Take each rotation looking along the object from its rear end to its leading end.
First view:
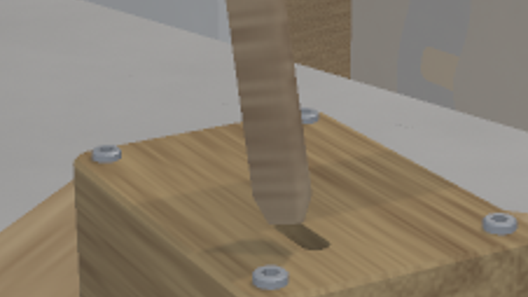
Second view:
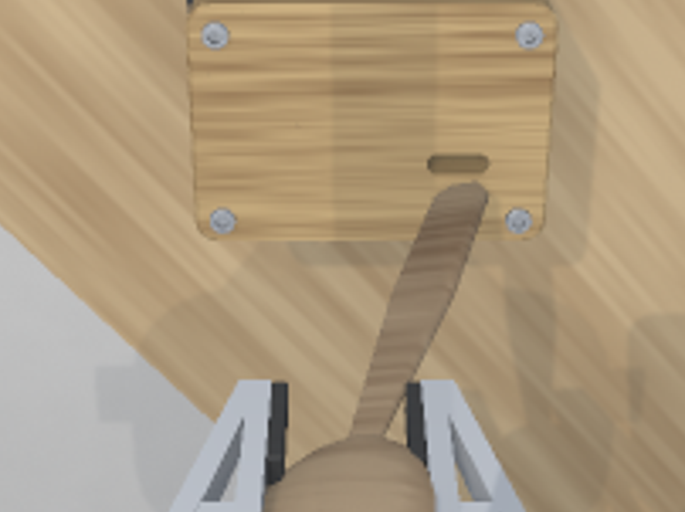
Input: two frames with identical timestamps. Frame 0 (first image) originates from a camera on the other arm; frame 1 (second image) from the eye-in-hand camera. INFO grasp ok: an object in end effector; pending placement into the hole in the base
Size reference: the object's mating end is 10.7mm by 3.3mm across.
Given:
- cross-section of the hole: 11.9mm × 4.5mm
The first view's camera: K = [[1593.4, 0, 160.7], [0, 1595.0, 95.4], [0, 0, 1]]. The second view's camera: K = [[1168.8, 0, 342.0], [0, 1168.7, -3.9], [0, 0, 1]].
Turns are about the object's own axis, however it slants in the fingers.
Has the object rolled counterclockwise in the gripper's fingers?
Yes
